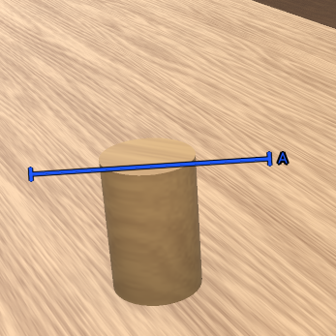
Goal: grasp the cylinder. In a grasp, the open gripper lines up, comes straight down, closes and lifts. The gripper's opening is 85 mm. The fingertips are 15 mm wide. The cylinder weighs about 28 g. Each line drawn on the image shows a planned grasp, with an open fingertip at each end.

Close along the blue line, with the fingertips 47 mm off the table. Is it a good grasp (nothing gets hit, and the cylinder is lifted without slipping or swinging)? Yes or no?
Yes
